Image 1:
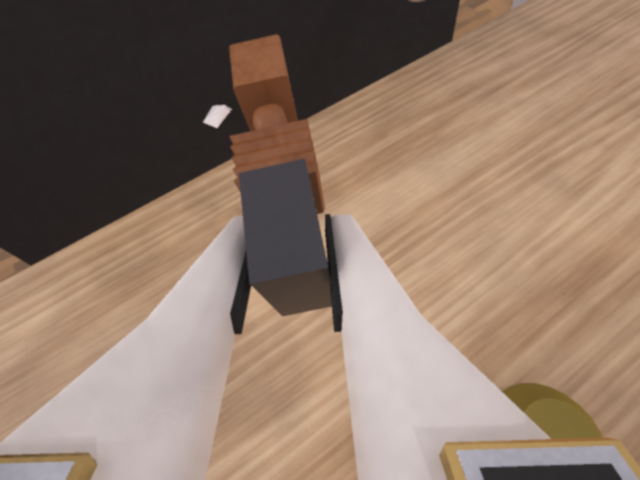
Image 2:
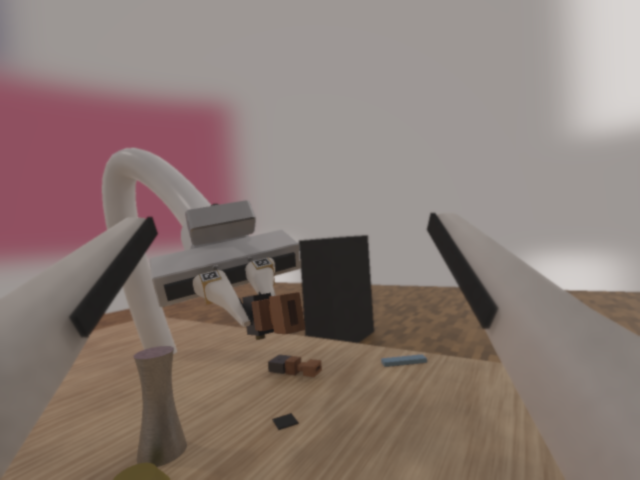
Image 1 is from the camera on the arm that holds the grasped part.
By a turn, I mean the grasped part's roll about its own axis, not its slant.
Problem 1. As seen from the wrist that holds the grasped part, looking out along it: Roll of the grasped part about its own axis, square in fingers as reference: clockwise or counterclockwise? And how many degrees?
7.1° counterclockwise
